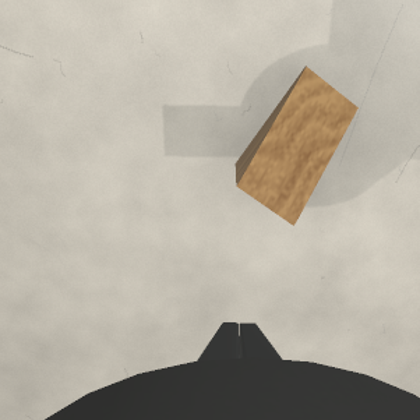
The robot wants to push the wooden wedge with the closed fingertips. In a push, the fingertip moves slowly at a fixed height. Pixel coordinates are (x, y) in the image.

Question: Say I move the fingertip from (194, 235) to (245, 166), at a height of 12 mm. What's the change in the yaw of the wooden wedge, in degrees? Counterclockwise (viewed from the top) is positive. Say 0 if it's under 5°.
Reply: -15
